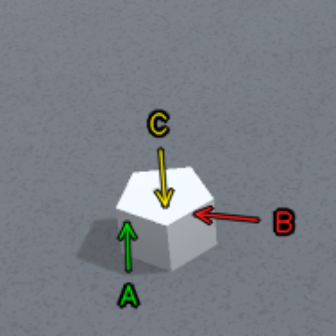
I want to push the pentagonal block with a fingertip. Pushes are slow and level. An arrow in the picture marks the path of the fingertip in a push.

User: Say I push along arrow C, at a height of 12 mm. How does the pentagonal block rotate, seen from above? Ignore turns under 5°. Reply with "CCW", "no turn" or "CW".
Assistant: no turn

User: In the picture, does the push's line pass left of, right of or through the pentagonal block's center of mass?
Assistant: Through it

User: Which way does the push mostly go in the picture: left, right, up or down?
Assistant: down

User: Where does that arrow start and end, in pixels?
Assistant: From (160, 149) to (165, 205)
